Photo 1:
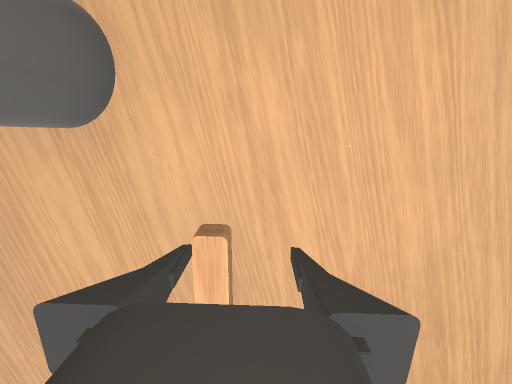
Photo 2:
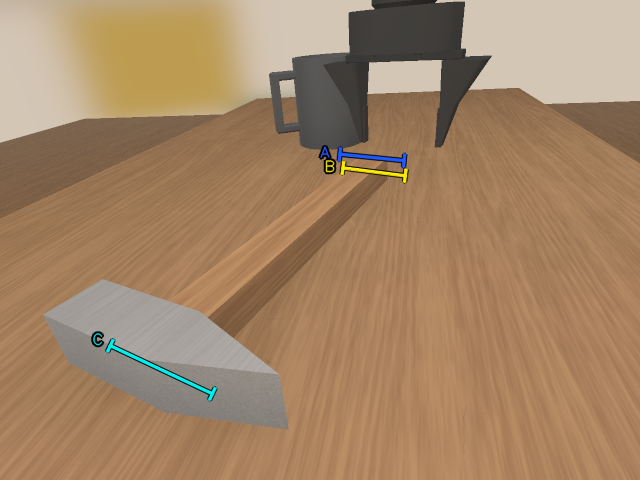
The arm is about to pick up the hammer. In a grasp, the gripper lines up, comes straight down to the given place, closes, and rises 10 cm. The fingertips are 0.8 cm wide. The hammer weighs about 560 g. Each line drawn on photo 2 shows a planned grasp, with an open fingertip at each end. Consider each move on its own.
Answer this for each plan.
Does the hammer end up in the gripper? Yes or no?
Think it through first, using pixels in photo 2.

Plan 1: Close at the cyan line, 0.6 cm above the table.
Open fingertips: [110, 345] and [212, 393]
Way in: a finger hits the hammer at [208, 345].
Answer: No

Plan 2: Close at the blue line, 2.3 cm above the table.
Open fingertips: [339, 154] and [404, 160]
Way in: clear.
Between the pads: nothing. They close 0.3 cm short of it.
Answer: No
